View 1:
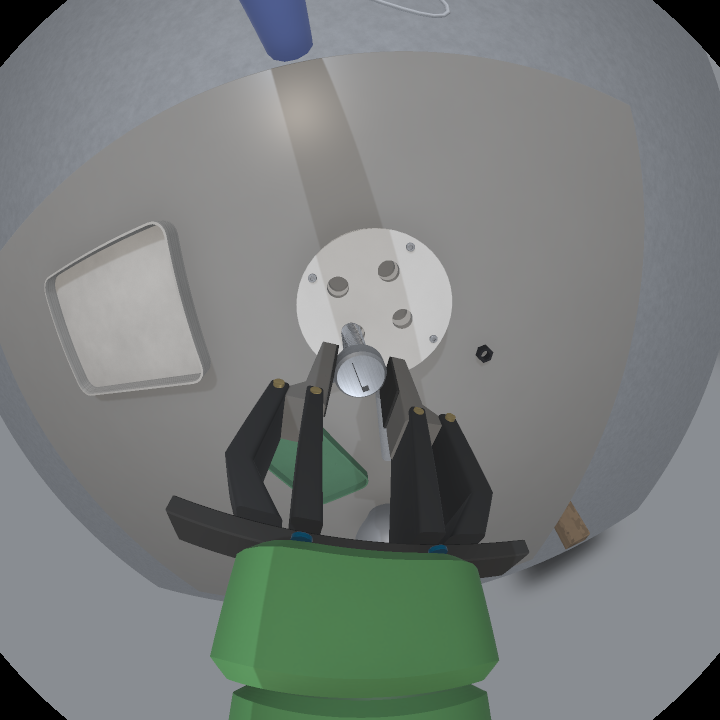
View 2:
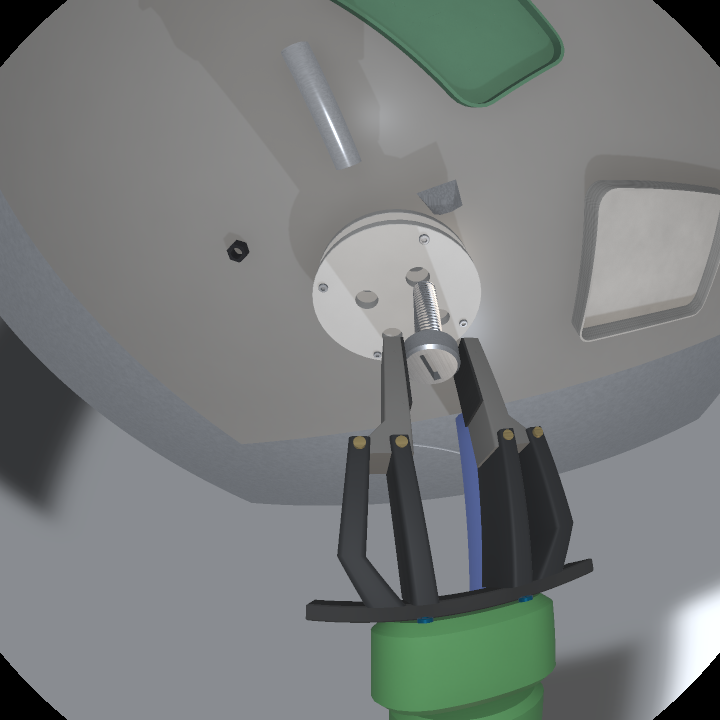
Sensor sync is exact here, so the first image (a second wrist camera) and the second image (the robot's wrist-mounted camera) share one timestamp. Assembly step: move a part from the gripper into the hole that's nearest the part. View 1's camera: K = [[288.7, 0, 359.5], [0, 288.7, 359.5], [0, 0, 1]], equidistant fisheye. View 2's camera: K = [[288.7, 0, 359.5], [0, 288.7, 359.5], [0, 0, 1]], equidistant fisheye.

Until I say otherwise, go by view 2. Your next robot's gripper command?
Tilt the part's tail end 3° right, pivoting on its tip. Shift the part 2.6 mm left and 5.4 mm toward the camera. Then guide it straight in.
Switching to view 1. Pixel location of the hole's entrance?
(354, 334)
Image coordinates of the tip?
(351, 331)
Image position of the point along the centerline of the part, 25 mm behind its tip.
(353, 344)
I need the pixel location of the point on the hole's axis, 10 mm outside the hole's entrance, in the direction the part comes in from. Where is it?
(354, 338)
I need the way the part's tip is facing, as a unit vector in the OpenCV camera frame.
[-0.11, -0.46, 0.88]
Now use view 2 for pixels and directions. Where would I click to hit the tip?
(424, 289)
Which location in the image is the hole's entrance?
(417, 277)
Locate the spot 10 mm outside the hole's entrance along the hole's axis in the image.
(419, 285)
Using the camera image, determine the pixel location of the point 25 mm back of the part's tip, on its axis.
(426, 312)
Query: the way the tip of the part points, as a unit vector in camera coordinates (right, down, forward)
[0.11, -0.74, 0.66]
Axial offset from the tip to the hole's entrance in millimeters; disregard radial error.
8.3 mm
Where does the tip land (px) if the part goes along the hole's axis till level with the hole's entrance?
(422, 283)
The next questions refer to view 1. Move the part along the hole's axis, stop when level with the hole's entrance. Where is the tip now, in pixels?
(350, 328)
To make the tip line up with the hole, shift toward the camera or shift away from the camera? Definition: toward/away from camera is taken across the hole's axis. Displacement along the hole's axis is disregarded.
Away
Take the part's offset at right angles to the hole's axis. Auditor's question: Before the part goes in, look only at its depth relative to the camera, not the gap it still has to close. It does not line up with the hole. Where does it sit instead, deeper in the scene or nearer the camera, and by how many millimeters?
Nearer the camera, 5.4 mm
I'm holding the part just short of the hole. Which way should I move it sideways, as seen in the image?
Right.
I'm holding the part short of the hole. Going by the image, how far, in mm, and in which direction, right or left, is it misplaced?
2.6 mm, left
